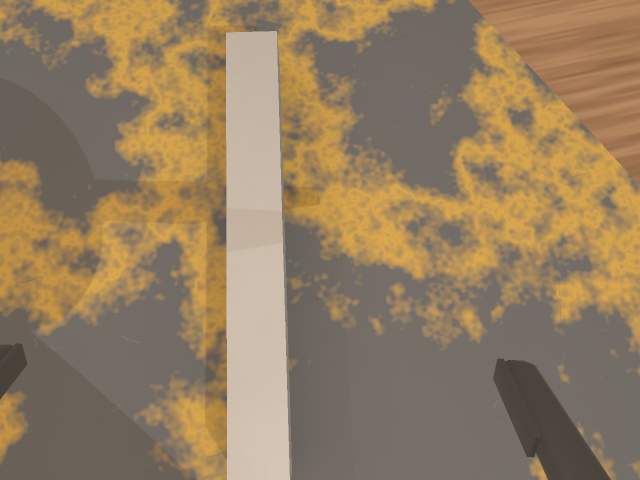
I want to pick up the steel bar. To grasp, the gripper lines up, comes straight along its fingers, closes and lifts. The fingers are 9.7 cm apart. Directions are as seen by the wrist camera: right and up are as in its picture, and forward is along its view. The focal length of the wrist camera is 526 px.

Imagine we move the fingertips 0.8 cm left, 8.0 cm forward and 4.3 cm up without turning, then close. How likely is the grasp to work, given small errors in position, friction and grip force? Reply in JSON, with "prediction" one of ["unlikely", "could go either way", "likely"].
{"prediction": "likely"}

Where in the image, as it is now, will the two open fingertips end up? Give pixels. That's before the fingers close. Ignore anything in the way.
(126, 185) and (397, 195)

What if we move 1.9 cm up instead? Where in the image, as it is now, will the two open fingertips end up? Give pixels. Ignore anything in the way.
(25, 263) and (494, 278)

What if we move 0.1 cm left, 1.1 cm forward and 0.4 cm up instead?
(47, 323) and (472, 336)
